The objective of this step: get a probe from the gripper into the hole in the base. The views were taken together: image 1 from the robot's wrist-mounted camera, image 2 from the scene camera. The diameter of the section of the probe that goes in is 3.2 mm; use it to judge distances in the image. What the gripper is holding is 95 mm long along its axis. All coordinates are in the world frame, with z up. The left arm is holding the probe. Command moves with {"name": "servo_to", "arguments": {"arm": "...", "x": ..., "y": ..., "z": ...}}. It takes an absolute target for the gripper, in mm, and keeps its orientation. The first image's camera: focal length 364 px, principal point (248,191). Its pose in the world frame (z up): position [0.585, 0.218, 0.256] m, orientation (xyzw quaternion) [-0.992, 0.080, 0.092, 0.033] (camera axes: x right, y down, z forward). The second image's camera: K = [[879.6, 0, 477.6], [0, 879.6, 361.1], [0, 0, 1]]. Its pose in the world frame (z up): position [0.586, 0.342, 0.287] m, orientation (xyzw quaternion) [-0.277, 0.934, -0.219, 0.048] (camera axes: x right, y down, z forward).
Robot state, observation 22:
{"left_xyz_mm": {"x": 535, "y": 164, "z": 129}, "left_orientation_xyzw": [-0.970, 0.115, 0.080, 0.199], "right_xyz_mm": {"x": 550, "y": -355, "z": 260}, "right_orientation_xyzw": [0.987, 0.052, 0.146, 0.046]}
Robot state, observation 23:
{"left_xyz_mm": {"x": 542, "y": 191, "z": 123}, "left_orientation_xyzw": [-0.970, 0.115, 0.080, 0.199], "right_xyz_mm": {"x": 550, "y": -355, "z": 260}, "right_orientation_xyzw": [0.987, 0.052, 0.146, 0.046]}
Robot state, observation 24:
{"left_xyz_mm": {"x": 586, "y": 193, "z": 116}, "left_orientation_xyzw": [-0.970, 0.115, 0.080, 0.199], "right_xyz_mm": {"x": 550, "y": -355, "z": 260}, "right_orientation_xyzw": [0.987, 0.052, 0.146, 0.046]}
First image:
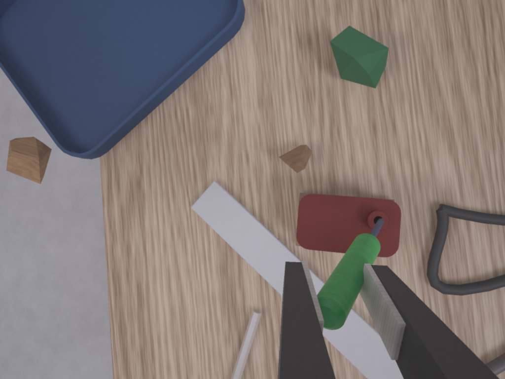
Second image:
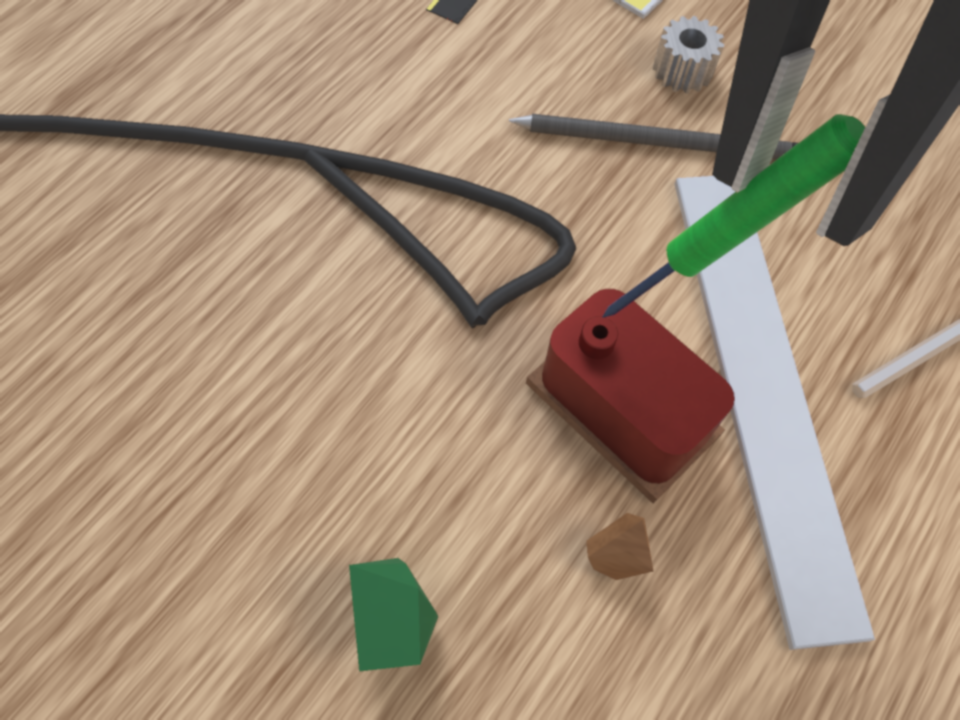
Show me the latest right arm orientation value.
[0.987, 0.052, 0.146, 0.046]
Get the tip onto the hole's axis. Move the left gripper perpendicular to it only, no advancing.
{"name": "servo_to", "arguments": {"arm": "left", "x": 586, "y": 192, "z": 116}}
